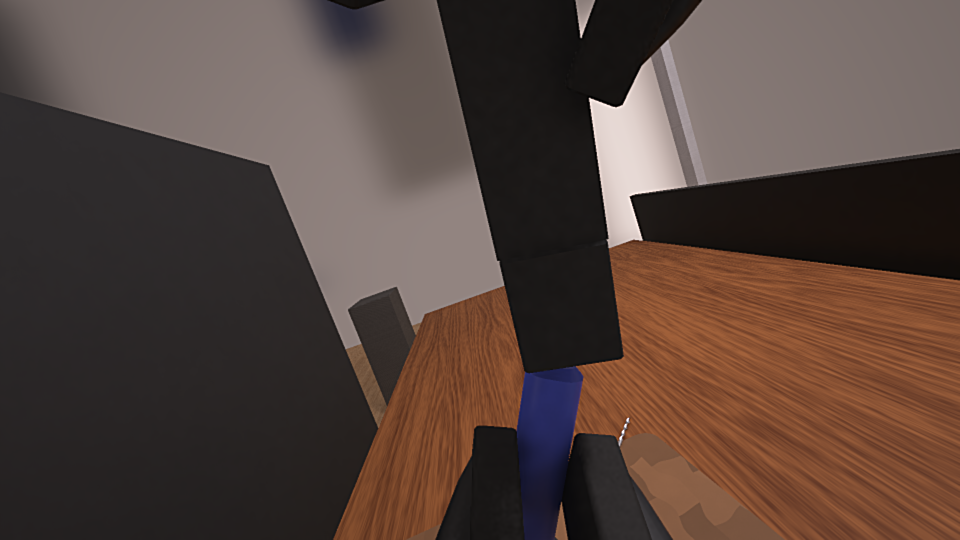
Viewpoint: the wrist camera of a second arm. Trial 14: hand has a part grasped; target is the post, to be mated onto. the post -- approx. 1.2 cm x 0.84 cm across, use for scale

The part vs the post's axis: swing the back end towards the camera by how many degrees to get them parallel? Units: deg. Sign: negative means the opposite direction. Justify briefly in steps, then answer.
If it were straight, the part would be seen about 70° from end-on
It's seen about 59° from end-on
Its back end leans 70 - 59 = 11° nearer to the camera, so its leading end points further from the camera
So: -11

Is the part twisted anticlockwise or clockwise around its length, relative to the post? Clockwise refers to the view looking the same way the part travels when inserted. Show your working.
Across its leading end, its midline runs from (523,354) to (615,339)
Matched to the post, that would run from (523,352) to (616,340)
So it's rolled about 3° anticlockwise
So: anticlockwise

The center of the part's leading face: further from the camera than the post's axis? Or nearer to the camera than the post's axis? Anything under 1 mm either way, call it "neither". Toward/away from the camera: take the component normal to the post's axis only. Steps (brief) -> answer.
Leading end at (569,346), post at (555,362)
Gap along the axis ≈ 4.1 mm
Pushed straight on, it lands at (565,365)
Its miss has a component of 0.2 px nearer to the camera
Scale that way ≈ 1.89 px/mm
Offset = 0.2 / 1.89 = 0.1 mm
So: neither

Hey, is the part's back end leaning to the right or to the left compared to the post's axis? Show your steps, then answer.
Leading end at (569,346)
50 mm back along its center line: (520,87)
If it were straight, that would be at (612,86)
The difference has a component of 86.5 px to the left
At about 5.84 px/mm, that's 86.5 / 5.84 = 14.8 mm
Its back end leans asin(14.8 / 50) = 17° that way, so its leading end points to the right
So: left

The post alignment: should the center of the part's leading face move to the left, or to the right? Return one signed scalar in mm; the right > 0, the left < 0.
-2.1

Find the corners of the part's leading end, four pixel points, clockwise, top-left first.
(523,336), (608,322), (625,359), (524,375)

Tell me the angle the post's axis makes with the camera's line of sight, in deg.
67°
